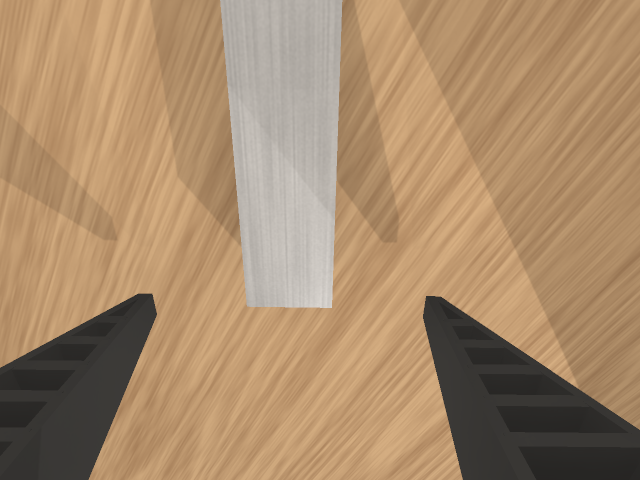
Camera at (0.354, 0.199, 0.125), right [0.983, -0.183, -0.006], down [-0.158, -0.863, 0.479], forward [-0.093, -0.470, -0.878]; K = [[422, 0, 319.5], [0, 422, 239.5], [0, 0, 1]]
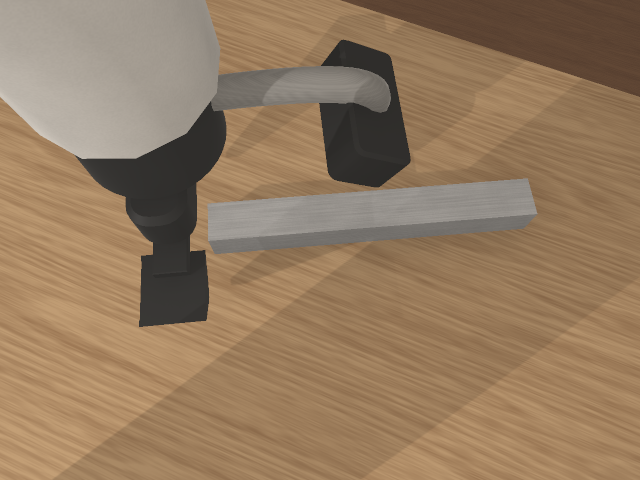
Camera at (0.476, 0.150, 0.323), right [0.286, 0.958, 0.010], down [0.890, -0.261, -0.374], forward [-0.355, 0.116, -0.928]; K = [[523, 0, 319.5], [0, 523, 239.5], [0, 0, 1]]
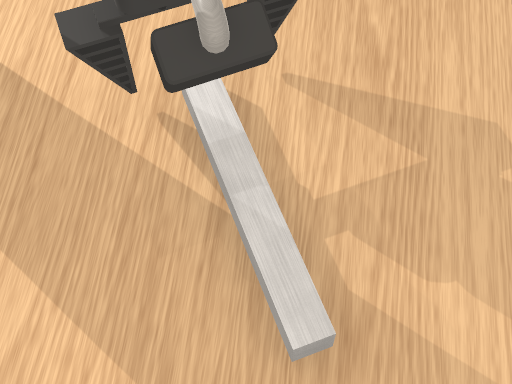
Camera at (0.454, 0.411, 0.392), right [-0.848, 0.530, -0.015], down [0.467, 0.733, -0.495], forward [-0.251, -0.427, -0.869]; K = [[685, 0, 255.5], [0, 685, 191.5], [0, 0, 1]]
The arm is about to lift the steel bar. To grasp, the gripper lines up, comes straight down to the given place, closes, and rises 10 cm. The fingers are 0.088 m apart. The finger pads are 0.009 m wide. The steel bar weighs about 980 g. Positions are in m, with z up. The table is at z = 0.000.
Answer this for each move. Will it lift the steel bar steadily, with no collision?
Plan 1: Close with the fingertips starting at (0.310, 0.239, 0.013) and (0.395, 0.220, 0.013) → Yes
